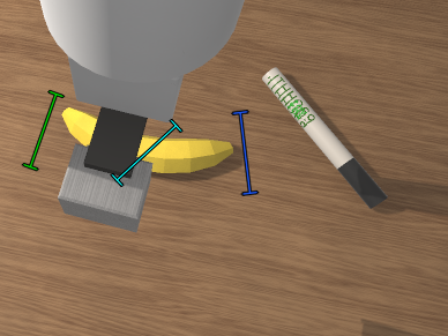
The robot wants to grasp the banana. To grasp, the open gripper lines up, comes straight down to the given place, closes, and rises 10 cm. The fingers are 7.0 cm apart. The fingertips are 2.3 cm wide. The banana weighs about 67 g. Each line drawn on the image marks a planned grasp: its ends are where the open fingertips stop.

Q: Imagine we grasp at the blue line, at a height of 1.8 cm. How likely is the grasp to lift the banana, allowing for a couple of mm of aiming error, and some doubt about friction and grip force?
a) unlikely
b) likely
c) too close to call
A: a
